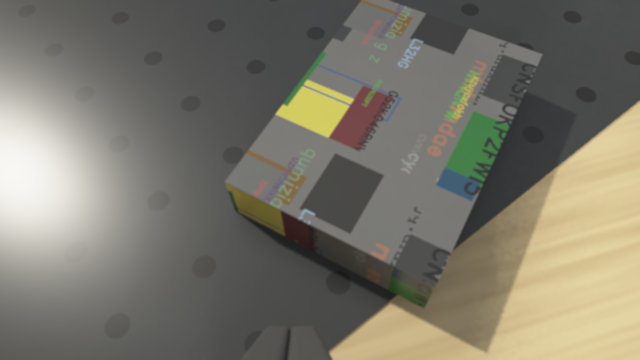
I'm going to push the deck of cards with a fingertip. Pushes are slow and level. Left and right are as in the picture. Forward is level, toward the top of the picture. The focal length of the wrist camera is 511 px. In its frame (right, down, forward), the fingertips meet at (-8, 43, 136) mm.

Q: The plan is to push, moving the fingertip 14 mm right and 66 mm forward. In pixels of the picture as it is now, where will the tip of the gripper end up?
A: (340, 139)

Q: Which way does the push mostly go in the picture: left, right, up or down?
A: up

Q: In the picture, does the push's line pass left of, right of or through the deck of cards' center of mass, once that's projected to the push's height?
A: Left of it

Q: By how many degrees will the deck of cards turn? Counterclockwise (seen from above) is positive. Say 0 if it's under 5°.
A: -11

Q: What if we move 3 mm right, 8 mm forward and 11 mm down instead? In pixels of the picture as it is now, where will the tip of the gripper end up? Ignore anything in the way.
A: (305, 325)

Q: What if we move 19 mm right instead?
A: (363, 342)

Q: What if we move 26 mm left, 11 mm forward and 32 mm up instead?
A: (166, 259)

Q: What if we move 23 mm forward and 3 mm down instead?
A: (294, 266)

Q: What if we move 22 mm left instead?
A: (208, 343)

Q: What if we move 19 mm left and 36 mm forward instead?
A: (233, 220)
